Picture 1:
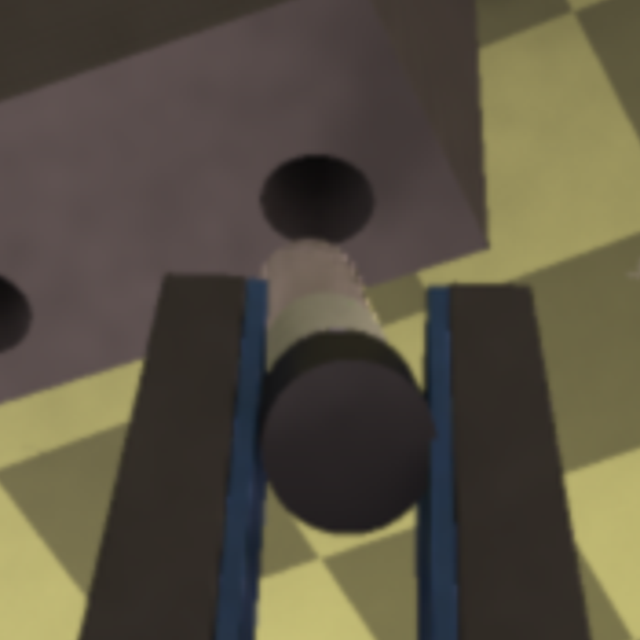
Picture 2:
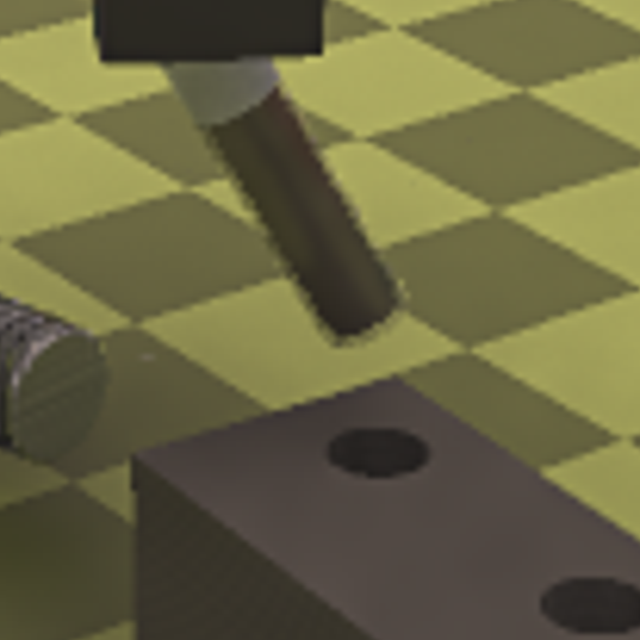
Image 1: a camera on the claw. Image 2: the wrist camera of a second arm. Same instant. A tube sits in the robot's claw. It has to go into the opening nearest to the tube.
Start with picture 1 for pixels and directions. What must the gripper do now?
Swing the tube's rear end 3 deg to the left and 29 deg further from the camera, pivoting on its leading end. Shift the tube 1.2 mm further from the camera. Then guide it straight in.
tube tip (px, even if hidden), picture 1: (308, 290)
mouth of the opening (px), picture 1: (317, 201)
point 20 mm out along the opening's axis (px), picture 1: (308, 362)
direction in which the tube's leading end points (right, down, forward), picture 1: [-0.07, -0.03, 1.00]
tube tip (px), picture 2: (369, 322)
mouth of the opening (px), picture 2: (377, 452)
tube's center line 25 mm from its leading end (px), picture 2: (229, 87)
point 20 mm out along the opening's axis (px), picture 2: (383, 247)
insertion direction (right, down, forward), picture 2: [-0.03, 0.86, 0.50]
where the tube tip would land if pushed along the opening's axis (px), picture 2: (365, 454)
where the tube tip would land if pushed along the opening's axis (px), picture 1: (313, 189)
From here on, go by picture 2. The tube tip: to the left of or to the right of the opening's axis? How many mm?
left, 1.1 mm
